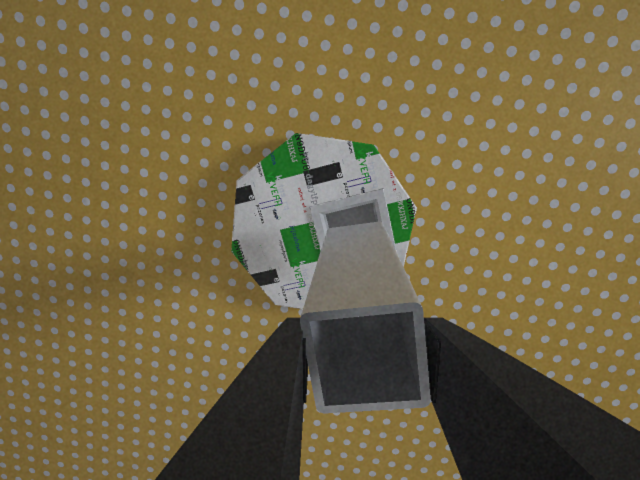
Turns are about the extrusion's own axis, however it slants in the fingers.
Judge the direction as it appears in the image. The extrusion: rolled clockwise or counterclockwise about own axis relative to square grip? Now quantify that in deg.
Counterclockwise, 9°
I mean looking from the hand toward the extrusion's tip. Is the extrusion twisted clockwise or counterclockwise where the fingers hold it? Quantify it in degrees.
Counterclockwise, 9°
